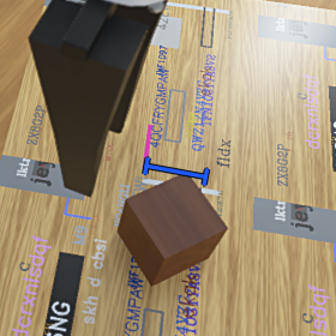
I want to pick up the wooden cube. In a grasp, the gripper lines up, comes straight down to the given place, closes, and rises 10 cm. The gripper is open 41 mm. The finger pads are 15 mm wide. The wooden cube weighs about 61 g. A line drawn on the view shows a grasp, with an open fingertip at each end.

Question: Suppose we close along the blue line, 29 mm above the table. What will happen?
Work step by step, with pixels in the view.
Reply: Open fingertips: [146, 165] and [205, 176]
Way in: clear.
Between the pads: nothing. They close 3 mm to the side of it.
Answer: The fingers miss it, and close on air.
